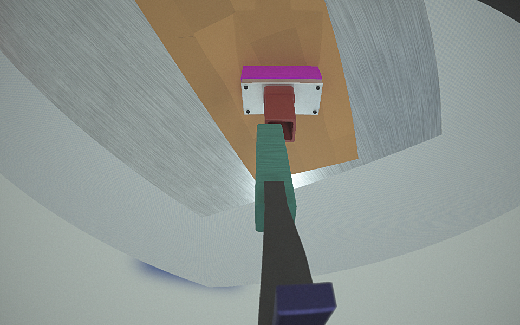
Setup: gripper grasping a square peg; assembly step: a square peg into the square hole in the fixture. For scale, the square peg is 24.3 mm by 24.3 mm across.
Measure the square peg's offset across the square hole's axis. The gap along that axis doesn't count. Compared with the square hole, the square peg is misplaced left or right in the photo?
Left
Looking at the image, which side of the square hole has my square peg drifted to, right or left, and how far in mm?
Left, 11 mm
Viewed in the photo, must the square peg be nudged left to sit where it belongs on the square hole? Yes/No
No
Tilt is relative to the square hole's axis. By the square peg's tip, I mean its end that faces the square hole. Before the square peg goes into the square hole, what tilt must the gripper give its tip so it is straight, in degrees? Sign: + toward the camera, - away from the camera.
+15°
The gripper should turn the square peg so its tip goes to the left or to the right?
So the tip goes to the right.
